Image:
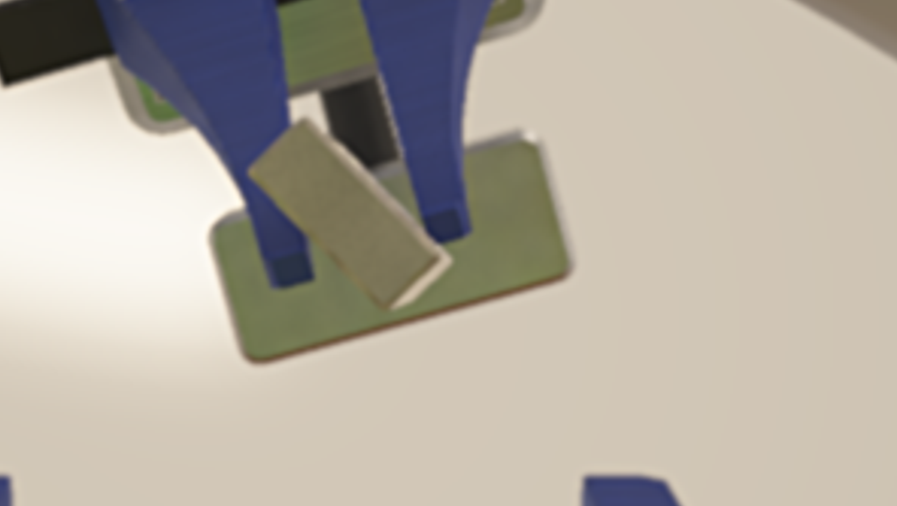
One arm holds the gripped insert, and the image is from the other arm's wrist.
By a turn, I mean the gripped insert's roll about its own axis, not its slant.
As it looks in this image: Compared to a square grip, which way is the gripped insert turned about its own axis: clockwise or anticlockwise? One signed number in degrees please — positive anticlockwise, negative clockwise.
29
